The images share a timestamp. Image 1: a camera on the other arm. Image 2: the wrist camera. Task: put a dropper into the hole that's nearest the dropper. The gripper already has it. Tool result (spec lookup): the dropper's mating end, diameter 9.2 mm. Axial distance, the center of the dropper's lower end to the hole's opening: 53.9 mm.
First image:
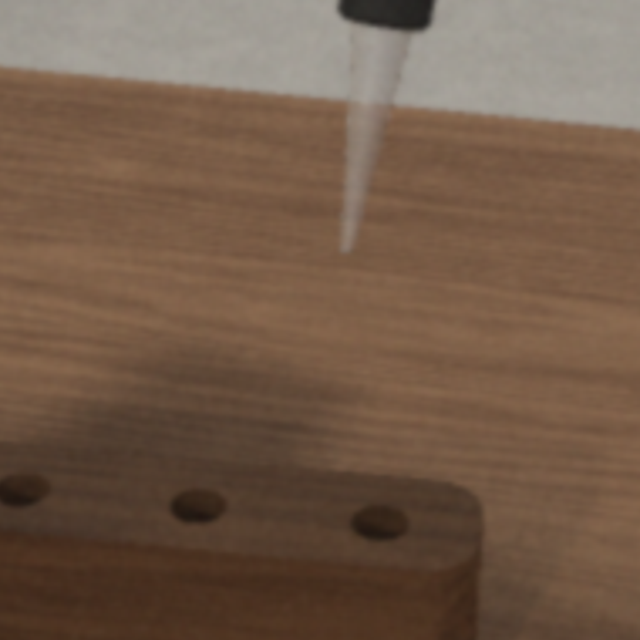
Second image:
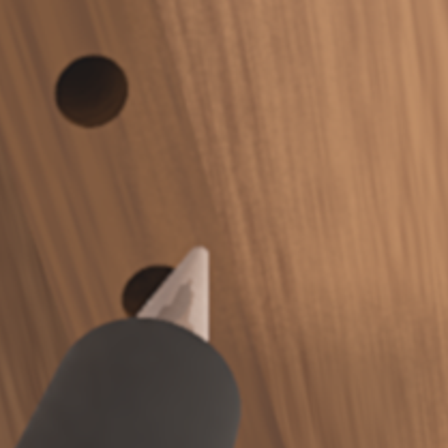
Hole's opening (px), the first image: [380, 523]
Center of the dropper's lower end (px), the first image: [346, 251]
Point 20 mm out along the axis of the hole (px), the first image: [381, 428]
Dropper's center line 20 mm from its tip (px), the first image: [367, 124]
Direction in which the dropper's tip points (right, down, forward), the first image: [-0.15, 0.94, 0.32]
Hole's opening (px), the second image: [91, 91]
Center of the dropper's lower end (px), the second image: [198, 255]
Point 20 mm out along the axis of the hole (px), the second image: [116, 127]
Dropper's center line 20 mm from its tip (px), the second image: [172, 328]
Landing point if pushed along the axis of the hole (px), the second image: [110, 126]
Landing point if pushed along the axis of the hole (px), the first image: [347, 523]

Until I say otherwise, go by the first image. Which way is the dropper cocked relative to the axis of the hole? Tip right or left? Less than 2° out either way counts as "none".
Left

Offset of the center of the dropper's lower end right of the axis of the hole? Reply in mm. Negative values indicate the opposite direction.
-5.6

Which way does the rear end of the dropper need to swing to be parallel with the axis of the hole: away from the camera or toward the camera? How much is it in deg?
17° toward

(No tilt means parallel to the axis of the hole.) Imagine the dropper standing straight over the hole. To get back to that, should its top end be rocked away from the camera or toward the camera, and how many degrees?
Toward the camera, 17 degrees.

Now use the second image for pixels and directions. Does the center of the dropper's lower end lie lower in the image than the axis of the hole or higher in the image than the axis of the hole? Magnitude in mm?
4.8 mm lower
